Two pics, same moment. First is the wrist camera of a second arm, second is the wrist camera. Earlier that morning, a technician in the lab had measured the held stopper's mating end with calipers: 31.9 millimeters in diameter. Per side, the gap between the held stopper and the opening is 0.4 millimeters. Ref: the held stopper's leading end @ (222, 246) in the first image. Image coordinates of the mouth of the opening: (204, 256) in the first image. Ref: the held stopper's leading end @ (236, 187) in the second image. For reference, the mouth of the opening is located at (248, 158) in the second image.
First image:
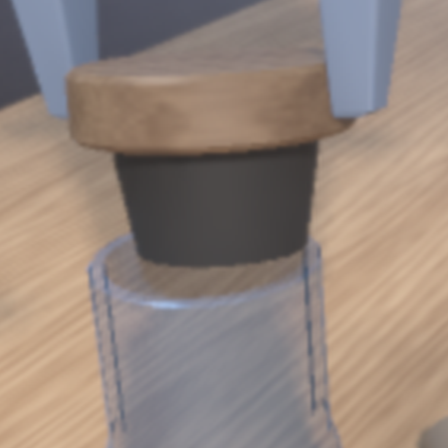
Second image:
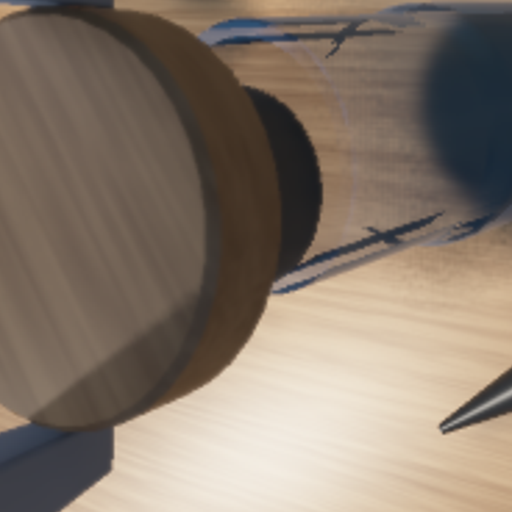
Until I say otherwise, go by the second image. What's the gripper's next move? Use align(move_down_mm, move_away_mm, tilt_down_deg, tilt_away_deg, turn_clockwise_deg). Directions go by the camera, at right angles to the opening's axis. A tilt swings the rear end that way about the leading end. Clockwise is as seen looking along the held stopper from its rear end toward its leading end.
align(-3.4, -0.7, 2, 9, 0)
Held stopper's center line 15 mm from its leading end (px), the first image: (216, 153)
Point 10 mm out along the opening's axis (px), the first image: (199, 198)
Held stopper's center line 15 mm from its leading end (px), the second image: (149, 201)
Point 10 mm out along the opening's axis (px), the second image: (186, 170)
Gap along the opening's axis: 2.2 mm
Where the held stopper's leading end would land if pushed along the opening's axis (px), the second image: (249, 184)
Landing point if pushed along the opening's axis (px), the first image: (223, 259)
